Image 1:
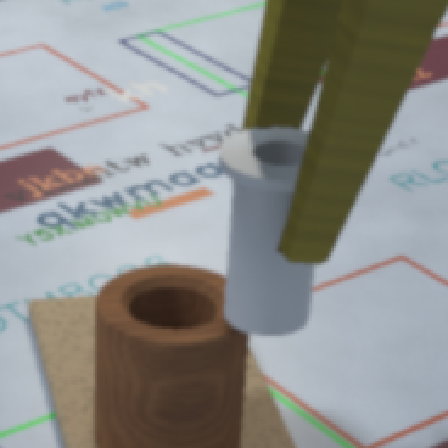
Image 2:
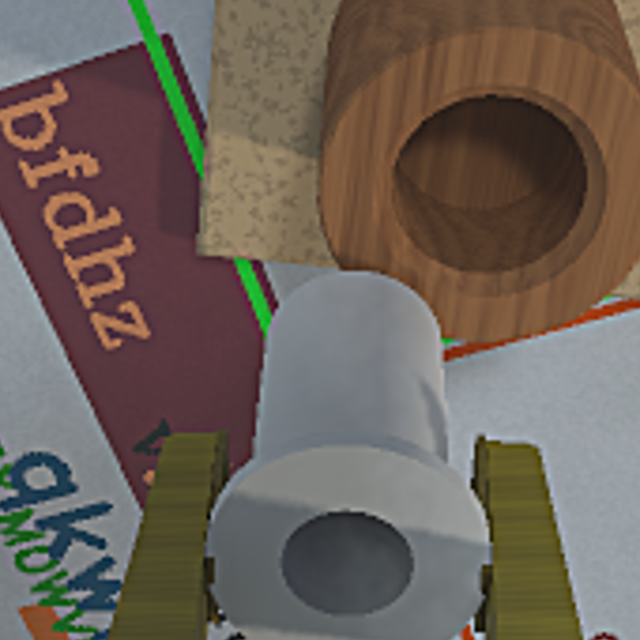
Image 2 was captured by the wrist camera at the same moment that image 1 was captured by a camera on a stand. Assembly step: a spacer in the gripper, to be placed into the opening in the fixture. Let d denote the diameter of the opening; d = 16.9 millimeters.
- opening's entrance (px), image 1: [173, 301]
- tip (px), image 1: [266, 313]
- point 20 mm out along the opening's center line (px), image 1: [177, 205]
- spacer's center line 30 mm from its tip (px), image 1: [279, 163]
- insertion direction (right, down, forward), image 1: [-0.02, 0.78, 0.62]
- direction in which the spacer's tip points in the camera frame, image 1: [-0.02, 0.78, 0.62]
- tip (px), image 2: [353, 348]
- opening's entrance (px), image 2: [489, 194]
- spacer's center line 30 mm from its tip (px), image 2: [347, 548]
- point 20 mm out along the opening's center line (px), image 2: [503, 307]
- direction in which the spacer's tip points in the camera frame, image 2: [0.07, -0.55, 0.83]
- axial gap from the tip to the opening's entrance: 1.8 mm
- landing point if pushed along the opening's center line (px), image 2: [353, 338]
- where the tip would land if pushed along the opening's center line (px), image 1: [265, 322]
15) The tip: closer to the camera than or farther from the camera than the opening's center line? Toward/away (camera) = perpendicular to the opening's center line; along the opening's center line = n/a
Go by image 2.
farther
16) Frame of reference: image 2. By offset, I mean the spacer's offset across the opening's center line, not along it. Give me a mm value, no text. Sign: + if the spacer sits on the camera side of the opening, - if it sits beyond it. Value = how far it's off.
-13.6
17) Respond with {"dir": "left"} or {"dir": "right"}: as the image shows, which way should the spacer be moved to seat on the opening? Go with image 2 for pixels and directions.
{"dir": "right"}
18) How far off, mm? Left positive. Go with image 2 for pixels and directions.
12.4 mm
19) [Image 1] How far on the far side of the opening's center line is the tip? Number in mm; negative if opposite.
-5.5
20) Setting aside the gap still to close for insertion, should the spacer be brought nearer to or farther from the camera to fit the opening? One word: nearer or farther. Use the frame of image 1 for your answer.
farther
